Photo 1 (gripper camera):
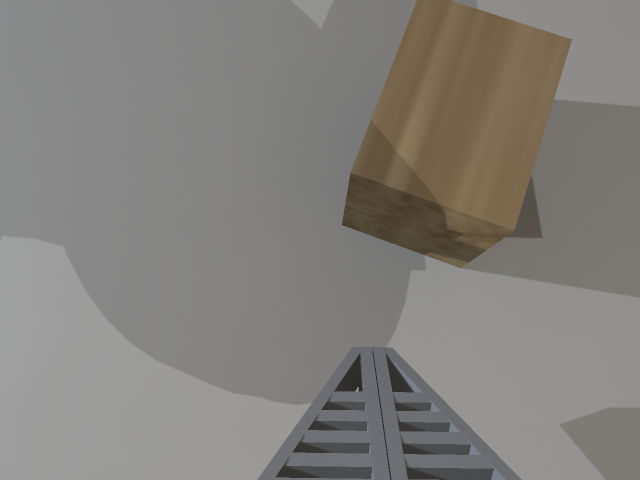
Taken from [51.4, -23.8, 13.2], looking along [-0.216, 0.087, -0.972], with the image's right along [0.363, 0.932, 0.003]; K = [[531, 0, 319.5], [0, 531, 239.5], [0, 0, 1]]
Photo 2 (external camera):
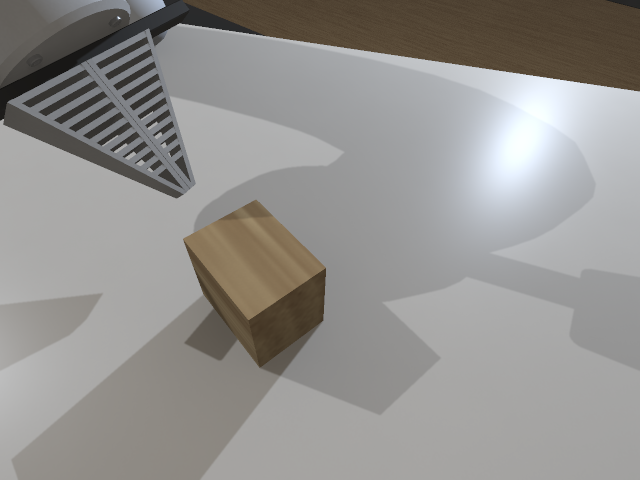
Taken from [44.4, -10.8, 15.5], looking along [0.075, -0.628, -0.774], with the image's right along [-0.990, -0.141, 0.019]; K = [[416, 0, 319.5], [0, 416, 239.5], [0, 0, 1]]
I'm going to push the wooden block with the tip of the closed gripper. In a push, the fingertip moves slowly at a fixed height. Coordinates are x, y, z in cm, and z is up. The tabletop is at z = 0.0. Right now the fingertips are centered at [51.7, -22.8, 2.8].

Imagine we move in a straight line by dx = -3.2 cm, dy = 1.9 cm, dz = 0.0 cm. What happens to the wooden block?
It slides, and turns clockwise by about 5° (seen from above).

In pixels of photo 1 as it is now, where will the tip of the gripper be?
[395, 181]

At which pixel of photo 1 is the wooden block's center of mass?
[442, 143]

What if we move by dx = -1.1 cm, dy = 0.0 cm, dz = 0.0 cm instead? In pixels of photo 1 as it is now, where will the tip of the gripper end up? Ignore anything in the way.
[348, 307]

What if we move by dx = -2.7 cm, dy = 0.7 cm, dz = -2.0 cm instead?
[348, 245]
